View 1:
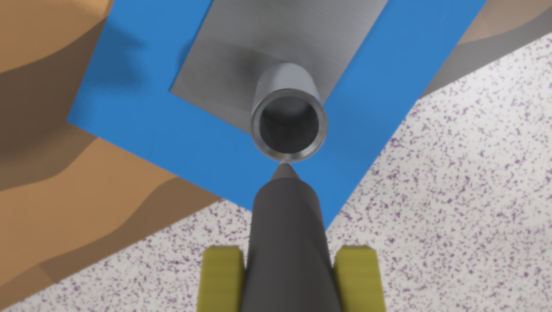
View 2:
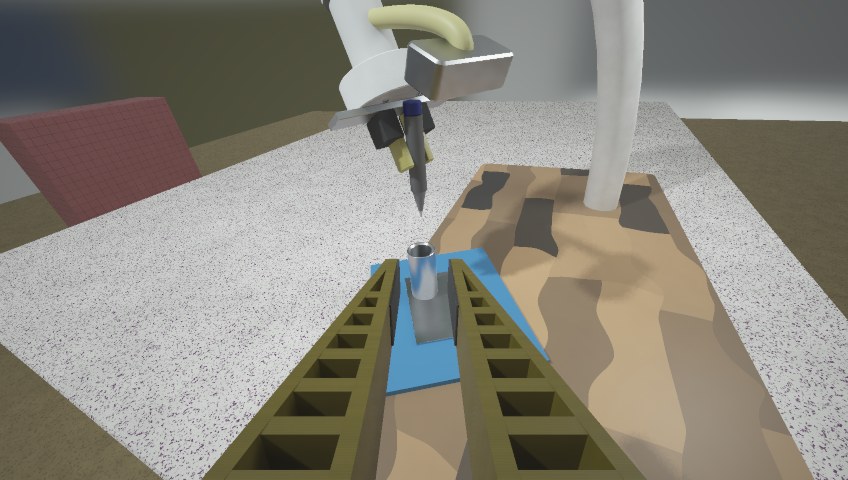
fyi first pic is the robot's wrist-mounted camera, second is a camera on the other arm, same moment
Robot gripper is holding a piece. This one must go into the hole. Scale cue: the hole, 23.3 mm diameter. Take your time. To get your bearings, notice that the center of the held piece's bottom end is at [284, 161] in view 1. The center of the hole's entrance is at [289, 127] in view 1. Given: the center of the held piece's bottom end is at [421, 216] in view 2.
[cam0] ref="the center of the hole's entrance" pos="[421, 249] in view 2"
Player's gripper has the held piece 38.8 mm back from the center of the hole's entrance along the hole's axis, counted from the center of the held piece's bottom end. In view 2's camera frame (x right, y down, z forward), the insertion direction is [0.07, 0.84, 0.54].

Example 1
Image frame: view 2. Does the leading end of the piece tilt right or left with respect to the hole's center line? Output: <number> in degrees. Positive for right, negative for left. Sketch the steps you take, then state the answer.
Leading end at [421, 216]
50 mm back along its center line: [417, 167]
If it were straight, that would be at [417, 167]
The difference has a component of 0.1 px right
At about 1.12 px/mm, that's 0.1 / 1.12 = 0.1 mm
Its rear end leans asin(0.1 / 50) = 0° that way
Answer: 0
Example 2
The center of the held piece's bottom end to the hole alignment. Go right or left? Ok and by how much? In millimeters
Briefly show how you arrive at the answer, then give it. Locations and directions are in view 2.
Leading end at [421, 216], hole at [421, 249]
Gap along the axis ≈ 38.8 mm
Pushed straight in, it lands at [424, 249]
Its miss has a component of 2.9 px right
Scale that way ≈ 0.95 px/mm
Offset = 2.9 / 0.95 = 3.1 mm
Answer: left, 3.1 mm
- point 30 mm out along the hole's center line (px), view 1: [291, 155]
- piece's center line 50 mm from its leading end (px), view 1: [288, 262]
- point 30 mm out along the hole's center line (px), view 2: [418, 224]
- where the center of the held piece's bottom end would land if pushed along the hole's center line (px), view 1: [282, 122]
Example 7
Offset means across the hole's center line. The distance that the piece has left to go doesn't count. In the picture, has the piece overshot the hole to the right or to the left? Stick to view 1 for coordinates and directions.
It has overshot to the left.
